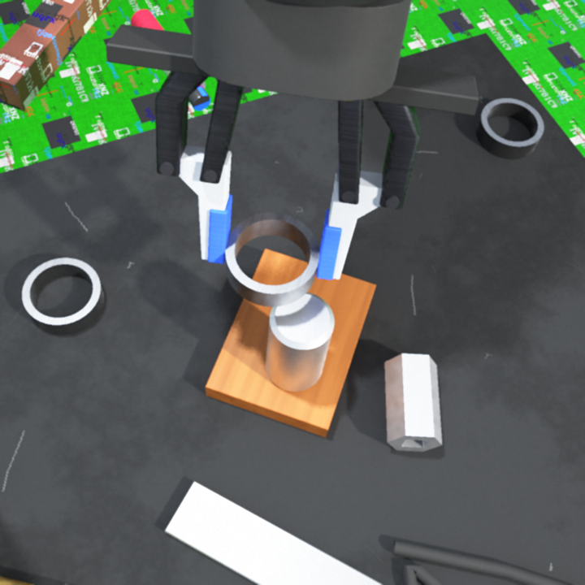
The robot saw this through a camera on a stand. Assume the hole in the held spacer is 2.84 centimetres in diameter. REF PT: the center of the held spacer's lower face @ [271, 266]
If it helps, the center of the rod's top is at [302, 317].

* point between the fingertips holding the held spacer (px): [271, 261]
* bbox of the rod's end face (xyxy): [275, 293, 329, 342]
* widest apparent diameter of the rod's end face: 55 px
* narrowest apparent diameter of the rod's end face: 48 px
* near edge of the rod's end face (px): [299, 342]
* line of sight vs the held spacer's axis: 29°
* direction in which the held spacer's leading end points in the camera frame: [-0.07, 0.46, 0.89]
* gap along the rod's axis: 10.9 mm
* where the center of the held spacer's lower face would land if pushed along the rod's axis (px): [270, 280]

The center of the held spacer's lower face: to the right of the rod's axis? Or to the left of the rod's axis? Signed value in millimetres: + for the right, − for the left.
-14.4

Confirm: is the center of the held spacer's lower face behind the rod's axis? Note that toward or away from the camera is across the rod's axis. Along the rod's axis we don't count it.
yes

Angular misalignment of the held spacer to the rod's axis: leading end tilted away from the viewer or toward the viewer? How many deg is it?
away, 2°

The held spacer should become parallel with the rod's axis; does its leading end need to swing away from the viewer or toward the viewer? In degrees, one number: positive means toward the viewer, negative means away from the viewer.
+2
